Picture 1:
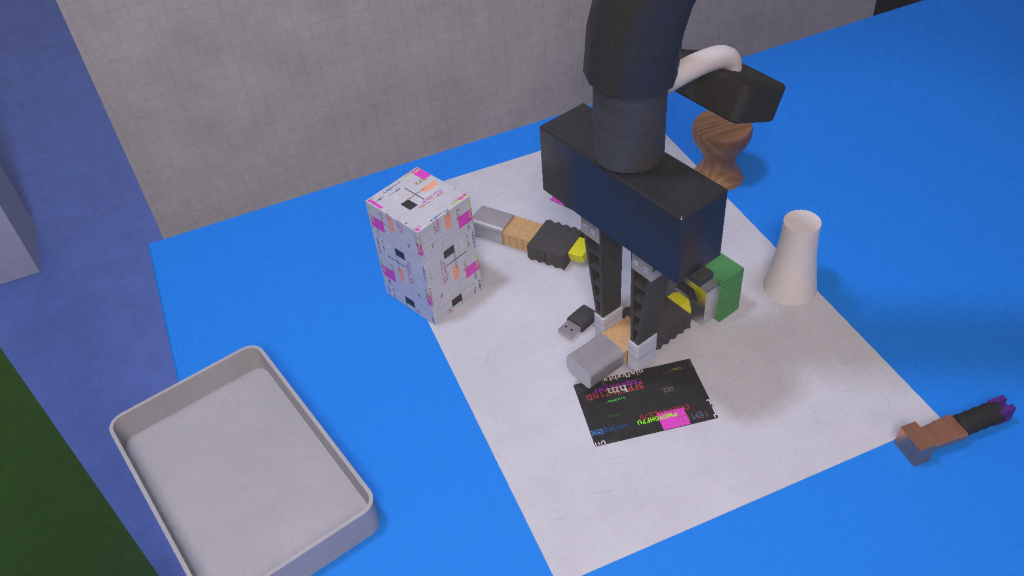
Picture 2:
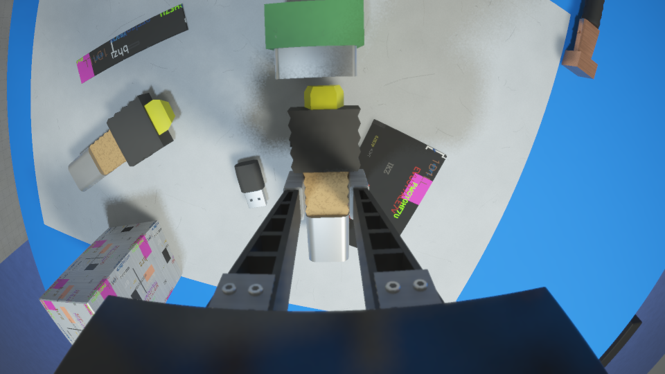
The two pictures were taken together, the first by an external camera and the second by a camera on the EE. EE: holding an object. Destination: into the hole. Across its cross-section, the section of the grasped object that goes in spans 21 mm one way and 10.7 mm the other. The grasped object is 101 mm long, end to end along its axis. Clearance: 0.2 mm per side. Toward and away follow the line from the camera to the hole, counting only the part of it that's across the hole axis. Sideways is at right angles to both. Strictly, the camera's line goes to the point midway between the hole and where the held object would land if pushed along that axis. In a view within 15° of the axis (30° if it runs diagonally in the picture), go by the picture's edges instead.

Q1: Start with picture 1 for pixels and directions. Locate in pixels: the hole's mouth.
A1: (686, 290)
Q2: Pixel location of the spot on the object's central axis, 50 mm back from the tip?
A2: (633, 334)
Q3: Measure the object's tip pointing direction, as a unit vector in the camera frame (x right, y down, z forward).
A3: [0.78, -0.47, 0.41]
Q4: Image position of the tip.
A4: (683, 299)
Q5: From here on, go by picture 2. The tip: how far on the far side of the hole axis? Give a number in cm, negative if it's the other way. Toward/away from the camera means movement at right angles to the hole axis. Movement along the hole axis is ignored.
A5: 0.43
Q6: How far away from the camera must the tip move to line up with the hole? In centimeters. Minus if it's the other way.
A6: -0.43
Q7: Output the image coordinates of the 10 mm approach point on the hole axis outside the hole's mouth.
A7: (319, 95)
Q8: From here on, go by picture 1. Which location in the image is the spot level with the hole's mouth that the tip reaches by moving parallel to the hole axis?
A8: (688, 296)
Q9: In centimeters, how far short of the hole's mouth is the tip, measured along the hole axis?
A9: 0.53 cm
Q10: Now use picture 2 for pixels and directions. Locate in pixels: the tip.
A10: (323, 85)
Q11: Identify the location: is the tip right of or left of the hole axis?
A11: right
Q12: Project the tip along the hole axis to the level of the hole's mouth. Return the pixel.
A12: (323, 75)
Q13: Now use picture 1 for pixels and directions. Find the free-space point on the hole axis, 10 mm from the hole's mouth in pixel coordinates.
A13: (676, 297)
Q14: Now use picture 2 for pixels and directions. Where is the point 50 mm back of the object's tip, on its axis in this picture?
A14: (326, 177)
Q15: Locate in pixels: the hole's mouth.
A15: (318, 76)
